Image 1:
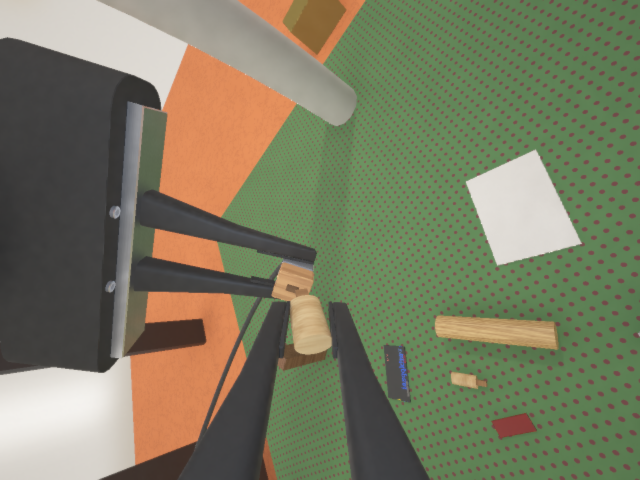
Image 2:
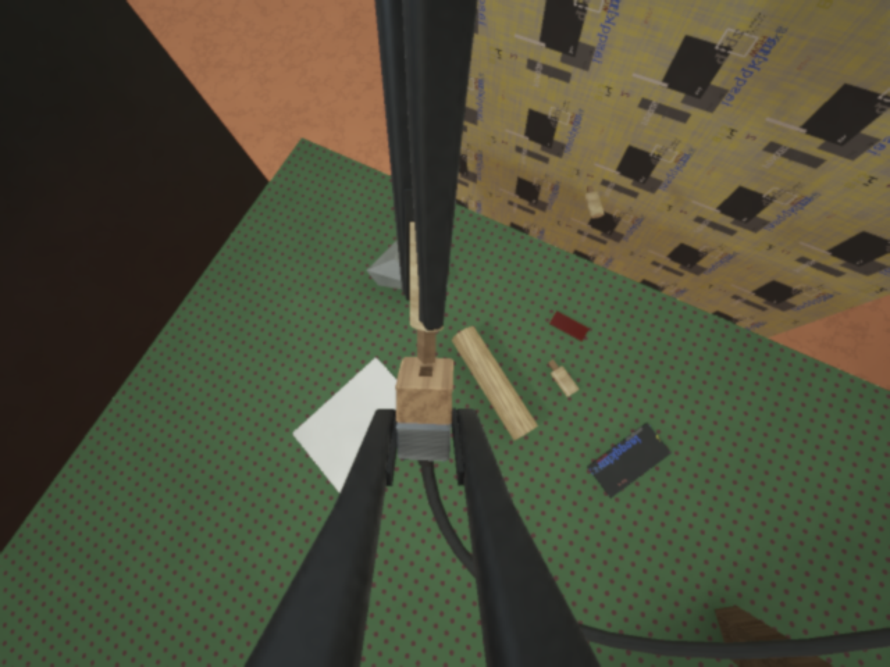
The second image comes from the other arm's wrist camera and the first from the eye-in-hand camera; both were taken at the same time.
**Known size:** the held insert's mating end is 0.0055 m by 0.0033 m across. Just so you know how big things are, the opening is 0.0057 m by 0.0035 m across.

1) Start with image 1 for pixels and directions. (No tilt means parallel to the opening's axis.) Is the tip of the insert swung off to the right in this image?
No.
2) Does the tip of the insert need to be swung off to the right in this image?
Yes.
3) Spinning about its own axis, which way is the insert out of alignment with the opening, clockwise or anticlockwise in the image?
It's out anticlockwise.
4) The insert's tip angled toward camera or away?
toward
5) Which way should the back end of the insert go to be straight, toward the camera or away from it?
Toward the camera, by 1.6°.
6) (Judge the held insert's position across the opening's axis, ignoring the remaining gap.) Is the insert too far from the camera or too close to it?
Too far from the camera, by 0.6 mm.
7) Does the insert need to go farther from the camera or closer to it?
Closer to the camera, by 0.6 mm.
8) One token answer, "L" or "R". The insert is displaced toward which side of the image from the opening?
R
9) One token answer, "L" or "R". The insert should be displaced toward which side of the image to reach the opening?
L
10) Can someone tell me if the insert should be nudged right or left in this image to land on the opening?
It should be nudged left.
